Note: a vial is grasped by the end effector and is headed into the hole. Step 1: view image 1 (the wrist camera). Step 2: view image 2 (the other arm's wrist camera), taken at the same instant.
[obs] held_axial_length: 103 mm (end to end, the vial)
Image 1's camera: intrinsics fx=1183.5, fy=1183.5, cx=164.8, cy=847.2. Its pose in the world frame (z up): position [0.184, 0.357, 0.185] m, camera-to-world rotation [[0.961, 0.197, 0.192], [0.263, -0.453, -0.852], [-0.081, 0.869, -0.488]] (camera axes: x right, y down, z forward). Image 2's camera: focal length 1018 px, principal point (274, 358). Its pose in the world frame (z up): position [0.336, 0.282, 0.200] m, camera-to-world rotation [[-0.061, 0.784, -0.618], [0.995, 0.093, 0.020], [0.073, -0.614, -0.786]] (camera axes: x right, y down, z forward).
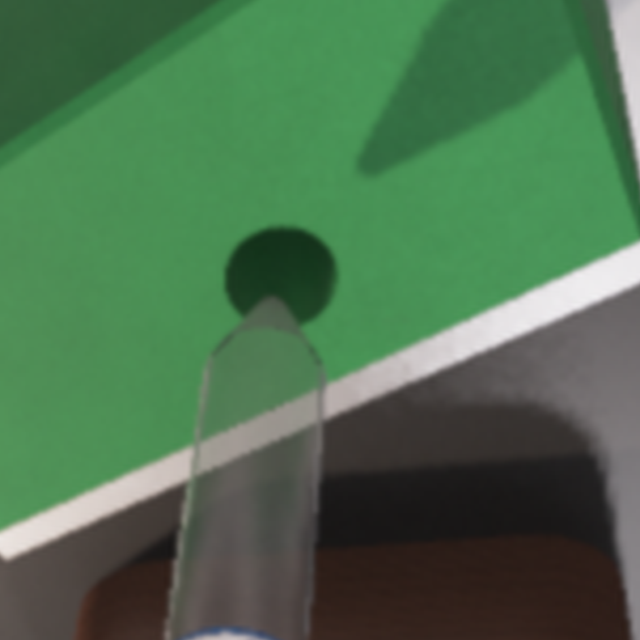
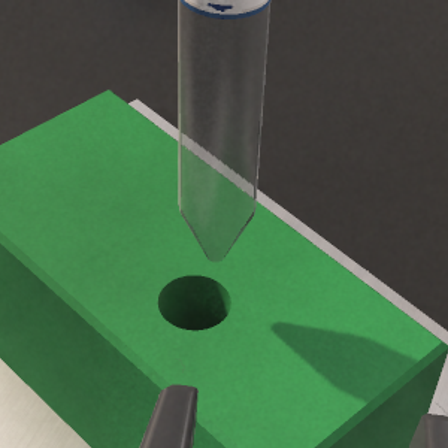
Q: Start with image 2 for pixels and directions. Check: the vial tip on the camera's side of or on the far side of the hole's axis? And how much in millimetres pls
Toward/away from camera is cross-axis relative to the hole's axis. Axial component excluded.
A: 1.7 mm to the far side
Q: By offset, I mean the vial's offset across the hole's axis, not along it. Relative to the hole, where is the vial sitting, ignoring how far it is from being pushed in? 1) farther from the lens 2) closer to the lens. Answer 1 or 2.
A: 1
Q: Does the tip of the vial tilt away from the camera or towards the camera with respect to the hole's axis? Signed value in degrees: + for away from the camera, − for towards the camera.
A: -2
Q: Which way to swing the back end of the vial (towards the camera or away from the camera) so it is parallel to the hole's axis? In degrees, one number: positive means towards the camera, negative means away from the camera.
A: 2
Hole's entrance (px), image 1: (280, 279)
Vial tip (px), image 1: (272, 310)
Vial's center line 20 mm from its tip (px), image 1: (258, 434)
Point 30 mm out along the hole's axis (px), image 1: (271, 457)
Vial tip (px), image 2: (215, 255)
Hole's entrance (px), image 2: (194, 302)
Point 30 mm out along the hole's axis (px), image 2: (196, 182)
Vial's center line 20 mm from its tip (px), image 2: (218, 168)
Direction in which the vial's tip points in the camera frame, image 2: [-0.07, 0.64, 0.77]
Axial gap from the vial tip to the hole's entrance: 11.0 mm
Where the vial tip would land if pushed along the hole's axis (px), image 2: (214, 296)
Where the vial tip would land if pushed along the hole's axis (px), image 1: (275, 249)
